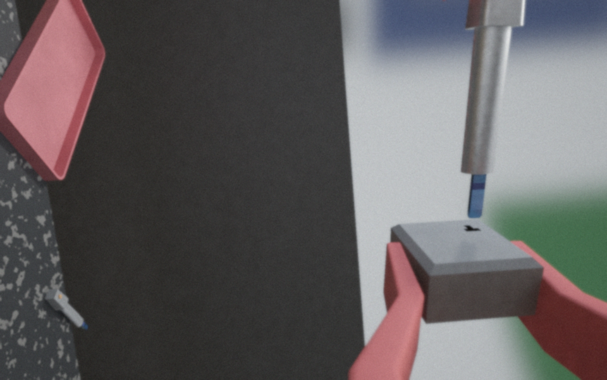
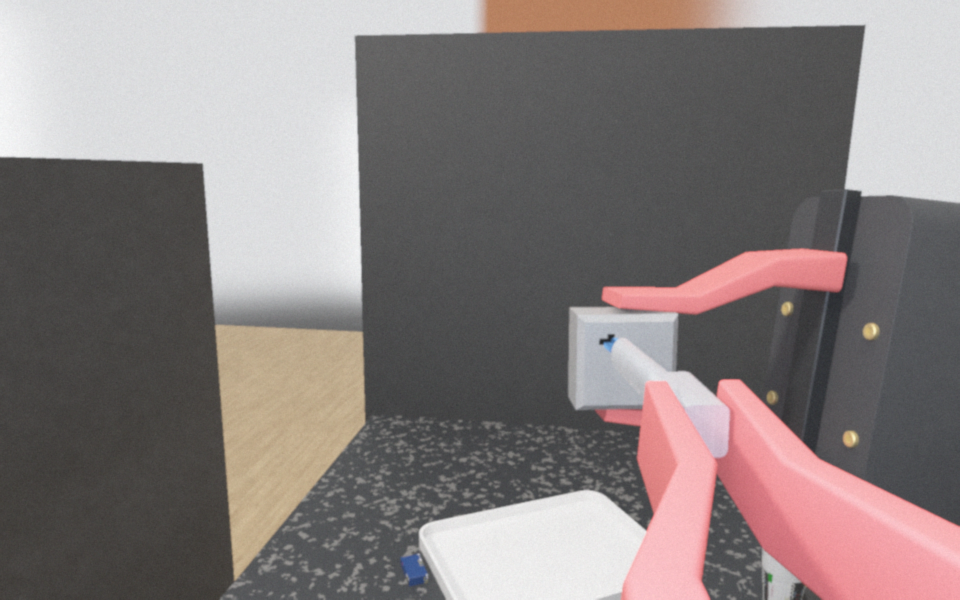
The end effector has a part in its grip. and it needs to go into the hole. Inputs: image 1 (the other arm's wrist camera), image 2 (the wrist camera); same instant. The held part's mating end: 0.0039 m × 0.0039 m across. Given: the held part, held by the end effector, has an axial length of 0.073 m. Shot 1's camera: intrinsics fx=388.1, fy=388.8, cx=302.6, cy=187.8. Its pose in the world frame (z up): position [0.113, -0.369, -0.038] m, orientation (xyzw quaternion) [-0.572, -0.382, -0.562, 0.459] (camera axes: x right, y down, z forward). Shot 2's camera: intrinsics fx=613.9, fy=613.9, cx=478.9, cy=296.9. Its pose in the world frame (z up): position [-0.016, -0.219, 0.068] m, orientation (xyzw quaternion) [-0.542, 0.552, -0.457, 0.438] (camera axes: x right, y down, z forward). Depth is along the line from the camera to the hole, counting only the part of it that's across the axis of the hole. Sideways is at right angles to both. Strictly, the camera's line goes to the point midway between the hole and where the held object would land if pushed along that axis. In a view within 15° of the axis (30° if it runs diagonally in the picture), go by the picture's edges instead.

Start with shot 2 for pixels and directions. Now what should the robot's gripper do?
It's lined up and straight, so push it straight in.
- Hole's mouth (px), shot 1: (470, 228)
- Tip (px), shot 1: (472, 216)
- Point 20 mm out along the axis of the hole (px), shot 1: (477, 164)
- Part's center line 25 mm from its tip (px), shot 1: (481, 134)
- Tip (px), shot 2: (609, 343)
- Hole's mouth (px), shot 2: (606, 341)
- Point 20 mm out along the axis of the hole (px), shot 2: (624, 357)
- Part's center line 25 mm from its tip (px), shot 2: (633, 365)
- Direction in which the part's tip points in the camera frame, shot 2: [-0.03, -0.14, 0.99]
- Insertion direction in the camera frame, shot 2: [-0.03, -0.14, 0.99]
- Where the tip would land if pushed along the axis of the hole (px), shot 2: (606, 341)
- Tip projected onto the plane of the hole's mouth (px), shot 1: (470, 228)
